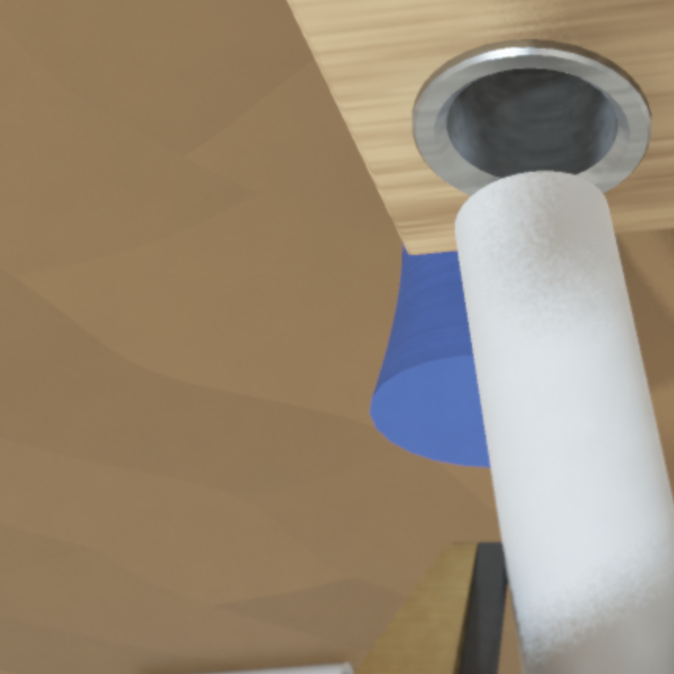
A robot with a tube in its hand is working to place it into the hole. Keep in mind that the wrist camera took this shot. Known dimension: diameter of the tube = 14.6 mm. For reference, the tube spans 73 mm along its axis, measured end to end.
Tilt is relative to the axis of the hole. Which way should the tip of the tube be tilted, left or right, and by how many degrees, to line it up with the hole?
Right, 8 degrees

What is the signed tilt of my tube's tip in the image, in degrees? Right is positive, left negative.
-8°

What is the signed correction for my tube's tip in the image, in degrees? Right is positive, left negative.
8°

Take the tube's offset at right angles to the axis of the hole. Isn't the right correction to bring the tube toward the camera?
No

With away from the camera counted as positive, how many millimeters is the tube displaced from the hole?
-2.7 mm
